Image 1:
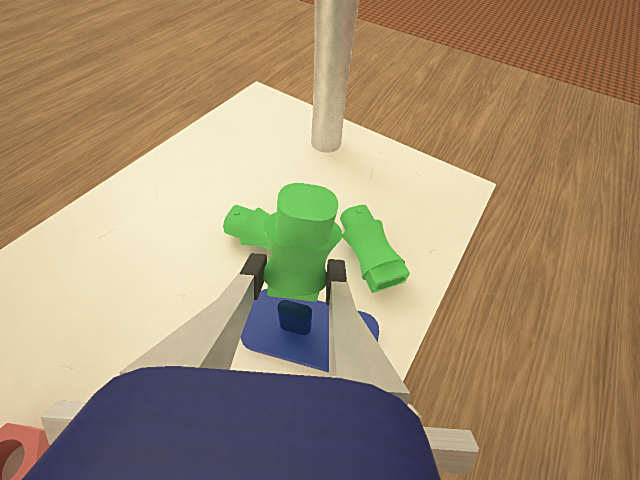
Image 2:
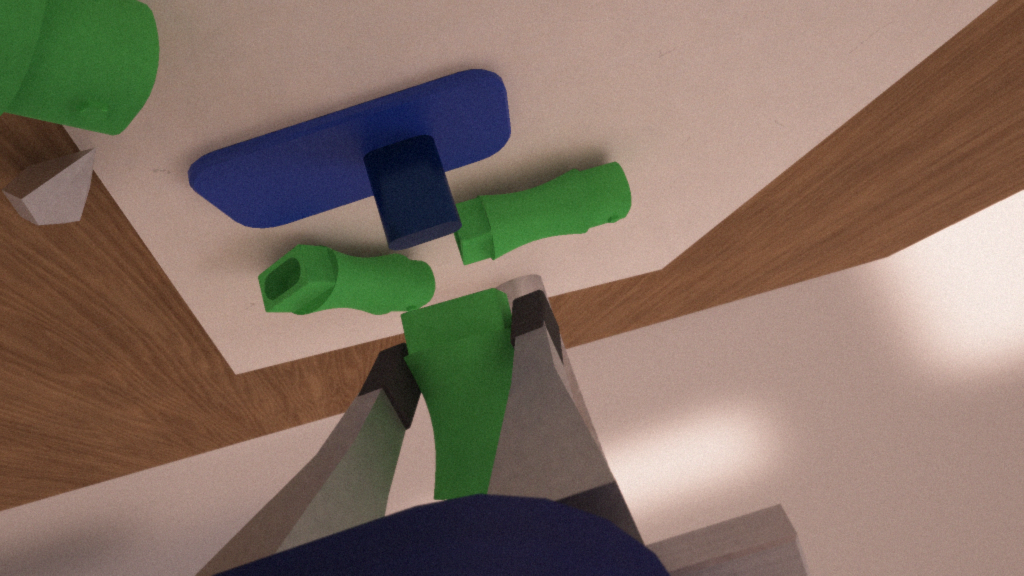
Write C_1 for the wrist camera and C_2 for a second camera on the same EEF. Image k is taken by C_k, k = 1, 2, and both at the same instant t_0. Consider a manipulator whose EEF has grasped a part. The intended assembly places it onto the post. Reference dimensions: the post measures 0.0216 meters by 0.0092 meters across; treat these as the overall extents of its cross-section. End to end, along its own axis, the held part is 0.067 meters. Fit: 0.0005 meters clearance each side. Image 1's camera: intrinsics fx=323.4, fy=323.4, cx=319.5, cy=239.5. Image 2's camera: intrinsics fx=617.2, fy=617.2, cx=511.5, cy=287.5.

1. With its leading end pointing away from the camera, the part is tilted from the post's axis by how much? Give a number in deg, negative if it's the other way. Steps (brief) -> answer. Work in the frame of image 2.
If it were straight, the part would be seen about 74° from end-on
It's seen about 80° from end-on
Its tail end leans 80 - 74 = 6° farther from the camera, so its leading end points closer to the camera
So: -6

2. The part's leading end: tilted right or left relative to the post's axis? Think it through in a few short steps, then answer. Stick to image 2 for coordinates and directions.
Leading end at [454, 303]
30 mm back along its center line: [479, 409]
If it were straight, that would be at [486, 406]
The difference has a component of 8.4 px left
At about 3.73 px/mm, that's 8.4 / 3.73 = 2.3 mm
Its tail end leans asin(2.3 / 30) = 4° that way, so its leading end points right
So: right

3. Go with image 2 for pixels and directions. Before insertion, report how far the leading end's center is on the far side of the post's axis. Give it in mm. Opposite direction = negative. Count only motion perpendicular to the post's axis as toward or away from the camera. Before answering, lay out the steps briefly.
Image 2: leading end at [454, 303], post at [425, 236]
Image 1: leading end at [293, 287], post at [294, 309]
Let g be the gap along the axis, d the offset away from image 2's camera, and s the offset to the right in image 2
s ≈ 2.1 mm
In image 2 it looks 20.3 mm out along the axis: 0.93 g + 0.38 d = 20.3
In image 1 it looks 12.3 mm out along the axis: 0.39 g + 0.84 d + 0.37 s = 12.3
Solving: g = 20.0 mm, d = 4.4 mm
So: 4.4

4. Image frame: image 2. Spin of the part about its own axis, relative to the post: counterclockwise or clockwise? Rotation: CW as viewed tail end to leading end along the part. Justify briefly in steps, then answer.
Across its leading end, its midline runs from [409, 316] to [501, 290]
Matched to the post, that would run from [406, 315] to [502, 291]
So it's rolled about 11° counterclockwise
So: counterclockwise
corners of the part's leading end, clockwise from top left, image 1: [270, 272], [318, 278], [316, 302], [266, 296]
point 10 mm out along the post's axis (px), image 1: [294, 302]
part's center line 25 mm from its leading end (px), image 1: [297, 261]
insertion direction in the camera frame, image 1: [-0.05, 0.57, 0.82]
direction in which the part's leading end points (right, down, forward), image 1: [-0.15, 0.63, 0.76]
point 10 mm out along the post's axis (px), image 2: [435, 268]
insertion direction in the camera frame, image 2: [-0.31, -0.91, 0.26]
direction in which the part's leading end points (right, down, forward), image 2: [-0.24, -0.96, 0.17]
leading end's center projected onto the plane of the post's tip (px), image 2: [434, 239]
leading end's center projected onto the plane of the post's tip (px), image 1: [294, 302]

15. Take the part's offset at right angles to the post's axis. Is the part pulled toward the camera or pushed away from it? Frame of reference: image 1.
pushed

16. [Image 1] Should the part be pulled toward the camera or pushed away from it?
pulled
